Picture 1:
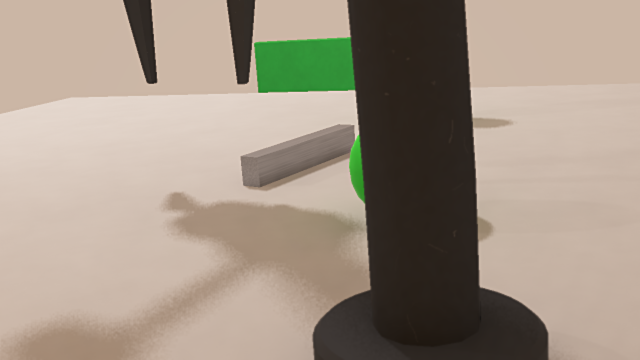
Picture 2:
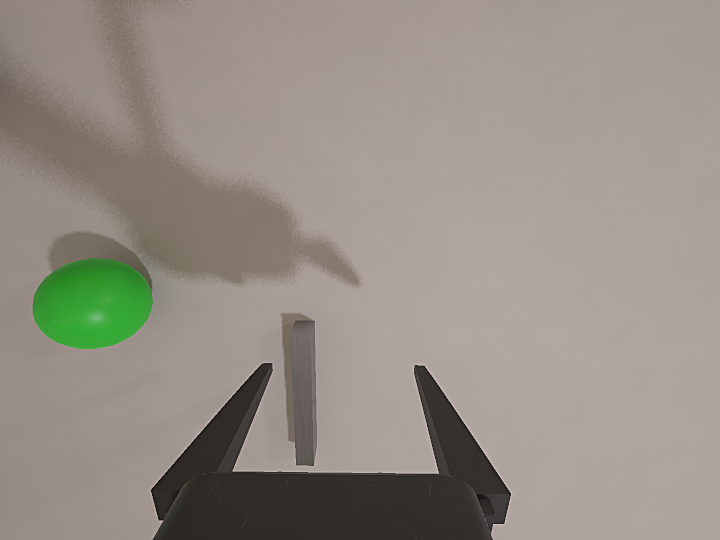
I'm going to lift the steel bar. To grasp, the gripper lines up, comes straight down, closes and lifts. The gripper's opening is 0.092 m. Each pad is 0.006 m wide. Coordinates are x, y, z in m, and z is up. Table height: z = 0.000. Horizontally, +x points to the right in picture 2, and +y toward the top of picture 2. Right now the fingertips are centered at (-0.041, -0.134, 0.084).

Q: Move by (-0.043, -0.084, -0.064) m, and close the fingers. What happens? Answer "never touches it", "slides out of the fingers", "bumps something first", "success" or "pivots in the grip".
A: success
